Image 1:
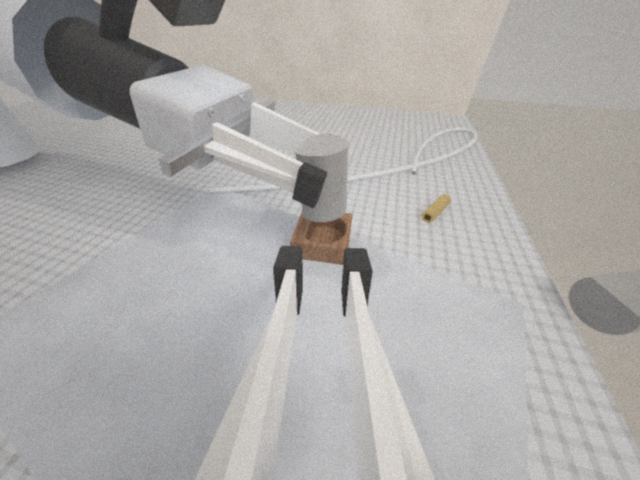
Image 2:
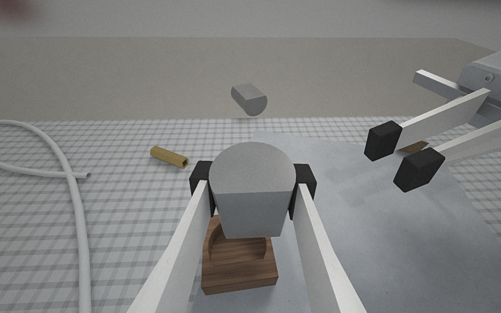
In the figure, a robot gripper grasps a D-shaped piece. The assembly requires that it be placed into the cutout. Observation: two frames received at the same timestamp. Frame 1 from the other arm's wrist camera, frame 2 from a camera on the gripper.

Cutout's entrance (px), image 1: (323,226)
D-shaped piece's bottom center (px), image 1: (322,207)
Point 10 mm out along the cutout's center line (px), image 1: (323,218)
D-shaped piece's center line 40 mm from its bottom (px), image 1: (319,156)
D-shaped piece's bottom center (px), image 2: (252,220)
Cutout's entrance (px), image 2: (237,243)
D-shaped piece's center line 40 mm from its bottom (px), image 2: (252,181)
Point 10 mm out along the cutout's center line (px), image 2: (236,236)
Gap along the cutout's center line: 28.8 mm
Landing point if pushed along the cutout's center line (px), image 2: (251,240)
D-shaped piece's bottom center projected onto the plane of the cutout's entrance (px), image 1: (322,234)

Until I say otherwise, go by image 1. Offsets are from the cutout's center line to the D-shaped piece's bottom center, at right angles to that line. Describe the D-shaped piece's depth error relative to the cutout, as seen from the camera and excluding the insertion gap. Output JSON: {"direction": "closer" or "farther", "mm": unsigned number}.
{"direction": "closer", "mm": 10.1}

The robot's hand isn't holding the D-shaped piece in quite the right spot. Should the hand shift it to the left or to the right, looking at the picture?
It should shift it to the right.

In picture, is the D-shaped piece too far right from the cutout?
No

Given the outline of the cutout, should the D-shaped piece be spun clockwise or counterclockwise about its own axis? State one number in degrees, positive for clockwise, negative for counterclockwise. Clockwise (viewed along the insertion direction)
-5

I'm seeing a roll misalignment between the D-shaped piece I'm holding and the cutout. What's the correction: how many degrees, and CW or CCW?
5° CCW

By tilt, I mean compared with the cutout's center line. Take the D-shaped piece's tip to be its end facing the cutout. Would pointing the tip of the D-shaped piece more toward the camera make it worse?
Yes

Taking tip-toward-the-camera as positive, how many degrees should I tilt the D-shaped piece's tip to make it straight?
-2 degrees

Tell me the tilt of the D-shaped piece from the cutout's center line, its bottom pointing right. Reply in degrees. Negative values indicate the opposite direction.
4

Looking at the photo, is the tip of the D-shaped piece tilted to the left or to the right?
To the right.

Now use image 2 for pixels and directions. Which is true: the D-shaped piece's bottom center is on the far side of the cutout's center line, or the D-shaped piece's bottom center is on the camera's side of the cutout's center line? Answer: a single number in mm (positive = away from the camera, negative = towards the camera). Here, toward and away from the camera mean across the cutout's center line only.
1.3
